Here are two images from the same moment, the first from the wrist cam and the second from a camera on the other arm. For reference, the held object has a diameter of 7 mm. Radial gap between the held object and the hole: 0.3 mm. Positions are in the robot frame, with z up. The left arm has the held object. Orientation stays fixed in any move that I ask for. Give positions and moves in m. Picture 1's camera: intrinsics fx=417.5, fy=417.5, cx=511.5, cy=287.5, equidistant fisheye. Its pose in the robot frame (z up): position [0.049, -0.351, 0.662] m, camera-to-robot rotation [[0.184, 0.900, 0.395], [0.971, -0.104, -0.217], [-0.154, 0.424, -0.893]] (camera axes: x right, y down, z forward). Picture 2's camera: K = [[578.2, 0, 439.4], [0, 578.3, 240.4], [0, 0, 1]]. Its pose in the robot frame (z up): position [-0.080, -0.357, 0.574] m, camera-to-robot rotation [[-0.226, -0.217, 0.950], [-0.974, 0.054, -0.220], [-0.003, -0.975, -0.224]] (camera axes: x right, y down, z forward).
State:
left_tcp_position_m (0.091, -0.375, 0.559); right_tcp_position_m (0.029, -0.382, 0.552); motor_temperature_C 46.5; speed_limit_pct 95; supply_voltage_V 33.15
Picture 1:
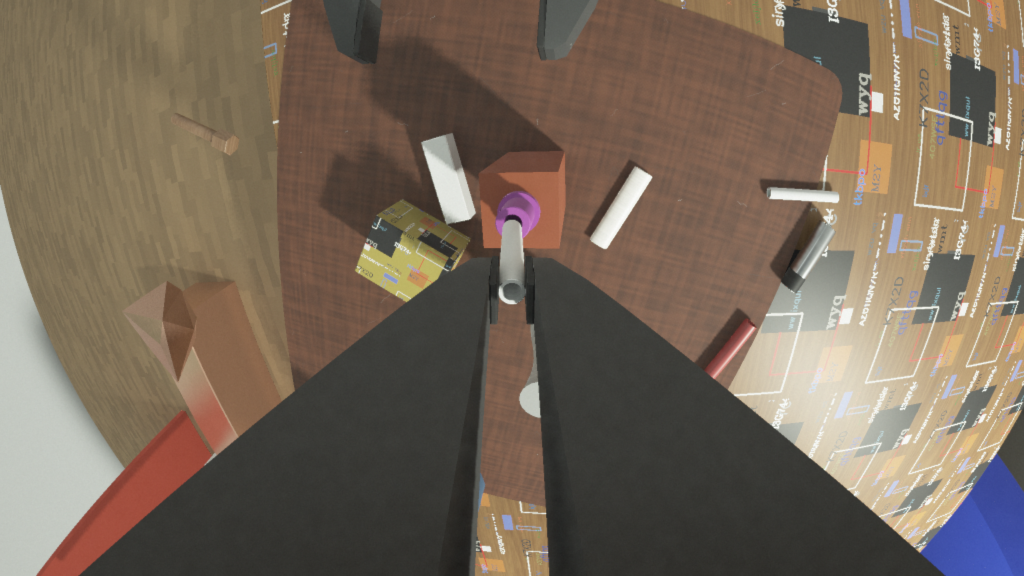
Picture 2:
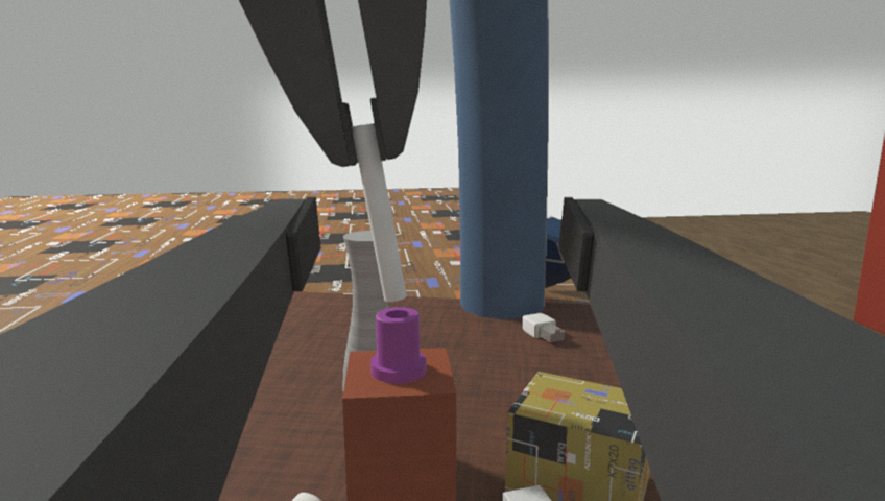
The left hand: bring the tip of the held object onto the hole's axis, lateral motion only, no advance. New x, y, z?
(0.091, -0.376, 0.559)
